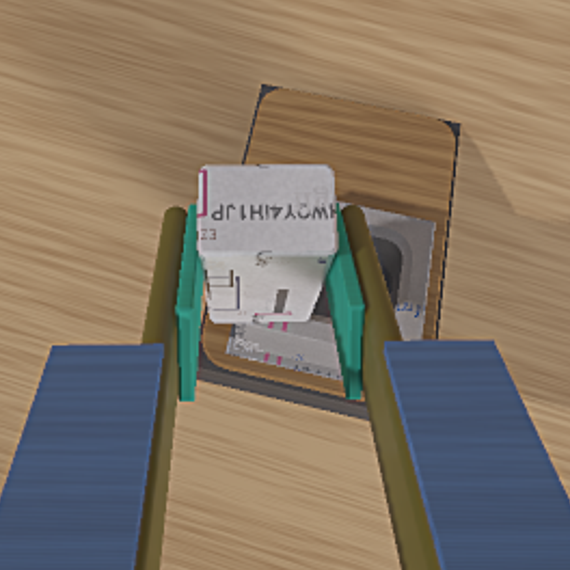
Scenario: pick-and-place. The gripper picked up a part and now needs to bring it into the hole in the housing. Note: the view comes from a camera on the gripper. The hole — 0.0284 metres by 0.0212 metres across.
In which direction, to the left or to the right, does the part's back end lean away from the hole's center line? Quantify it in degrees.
1.4° right
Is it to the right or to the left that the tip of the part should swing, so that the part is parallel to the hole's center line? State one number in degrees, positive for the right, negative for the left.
1.4
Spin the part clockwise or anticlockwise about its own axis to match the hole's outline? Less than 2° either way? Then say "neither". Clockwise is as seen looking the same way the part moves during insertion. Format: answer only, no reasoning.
Clockwise
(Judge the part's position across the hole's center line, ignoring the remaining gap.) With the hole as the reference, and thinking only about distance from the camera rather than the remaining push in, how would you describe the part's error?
Closer to the camera than the target
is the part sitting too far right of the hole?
no
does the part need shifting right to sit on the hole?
yes
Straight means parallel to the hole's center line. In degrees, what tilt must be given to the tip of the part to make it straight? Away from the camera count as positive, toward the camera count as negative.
-6.2°
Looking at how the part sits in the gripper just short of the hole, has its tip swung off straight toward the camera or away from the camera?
Its tip has swung 6.2° away from the camera.
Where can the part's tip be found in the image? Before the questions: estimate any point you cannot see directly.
[259, 287]
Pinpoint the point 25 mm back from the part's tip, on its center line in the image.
[261, 262]
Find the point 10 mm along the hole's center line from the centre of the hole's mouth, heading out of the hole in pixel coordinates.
[343, 254]
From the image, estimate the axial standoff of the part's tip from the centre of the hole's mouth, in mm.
0.9
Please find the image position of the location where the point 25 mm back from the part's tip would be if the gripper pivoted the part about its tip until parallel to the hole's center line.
[261, 248]
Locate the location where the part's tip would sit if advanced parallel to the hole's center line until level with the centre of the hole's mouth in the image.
[259, 289]
